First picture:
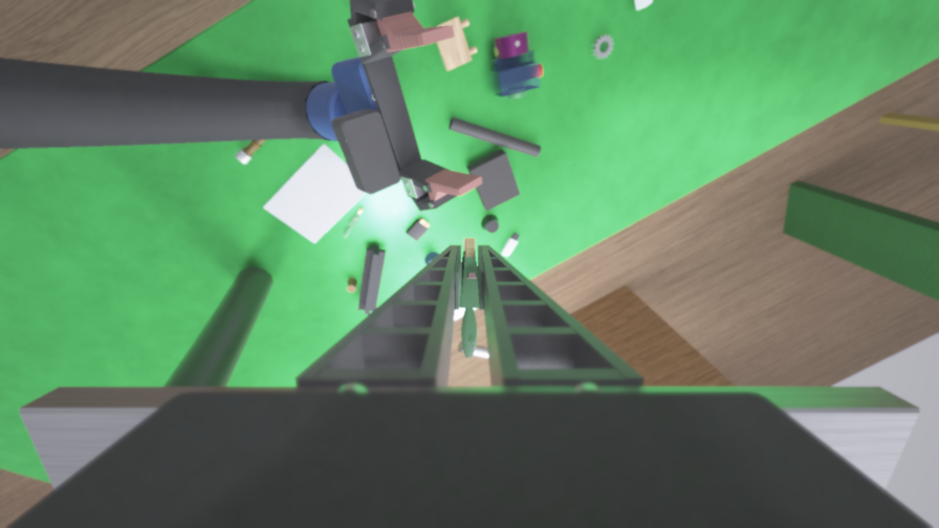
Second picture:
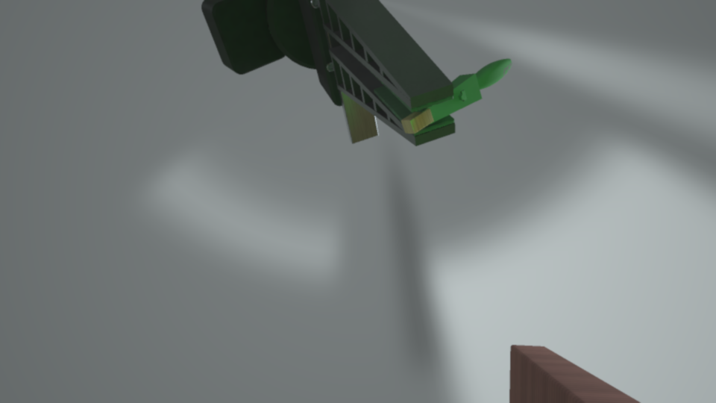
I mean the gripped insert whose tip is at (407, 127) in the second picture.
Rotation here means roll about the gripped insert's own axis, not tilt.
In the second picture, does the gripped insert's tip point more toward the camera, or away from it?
toward
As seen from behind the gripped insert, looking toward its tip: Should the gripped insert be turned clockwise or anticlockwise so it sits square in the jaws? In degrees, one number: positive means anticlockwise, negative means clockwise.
17
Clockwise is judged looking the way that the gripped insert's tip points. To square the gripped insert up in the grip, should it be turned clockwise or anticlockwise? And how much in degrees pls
anticlockwise, 17 degrees
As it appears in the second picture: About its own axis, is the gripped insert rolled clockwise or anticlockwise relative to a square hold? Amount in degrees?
anticlockwise, 17 degrees
